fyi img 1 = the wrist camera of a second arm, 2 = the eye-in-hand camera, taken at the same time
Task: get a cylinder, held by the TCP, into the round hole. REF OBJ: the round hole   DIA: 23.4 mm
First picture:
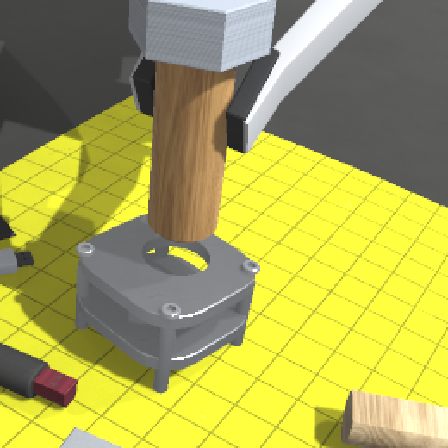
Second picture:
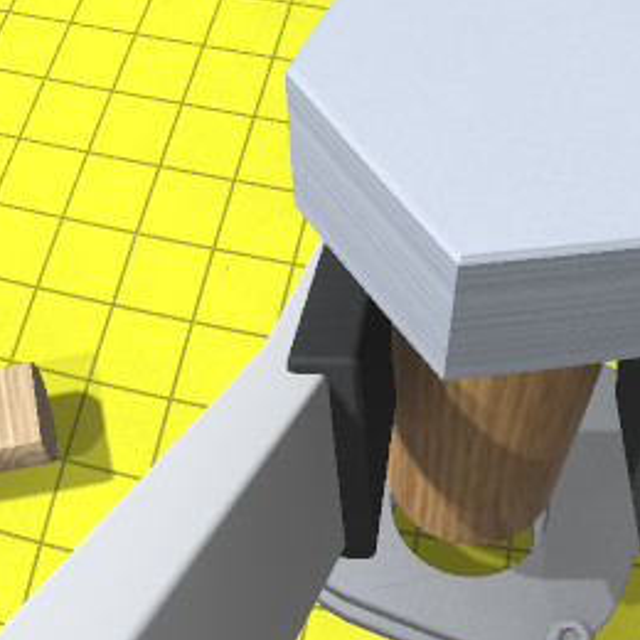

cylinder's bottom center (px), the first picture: x=182, y=225
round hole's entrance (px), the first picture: x=176, y=254
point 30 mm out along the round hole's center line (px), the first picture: x=185, y=178
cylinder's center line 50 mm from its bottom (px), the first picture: x=194, y=91
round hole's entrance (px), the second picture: x=470, y=500
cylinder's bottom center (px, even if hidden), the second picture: x=470, y=470
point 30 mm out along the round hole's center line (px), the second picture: x=488, y=433
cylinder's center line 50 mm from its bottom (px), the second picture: x=509, y=284
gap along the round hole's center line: 12.8 mm
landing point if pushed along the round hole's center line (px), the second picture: x=464, y=496
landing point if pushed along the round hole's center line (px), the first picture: x=178, y=256

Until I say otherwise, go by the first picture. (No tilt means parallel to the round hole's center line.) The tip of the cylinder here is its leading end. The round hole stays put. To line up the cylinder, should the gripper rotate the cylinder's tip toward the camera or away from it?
Rotate the tip 4° toward the camera.

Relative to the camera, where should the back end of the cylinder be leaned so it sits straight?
Away from the camera

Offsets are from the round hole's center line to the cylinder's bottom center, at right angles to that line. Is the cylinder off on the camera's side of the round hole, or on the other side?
the camera's side

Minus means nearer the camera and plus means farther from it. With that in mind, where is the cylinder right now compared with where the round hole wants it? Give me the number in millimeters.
-0.8 mm

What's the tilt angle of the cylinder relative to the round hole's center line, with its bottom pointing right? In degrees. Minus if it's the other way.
1
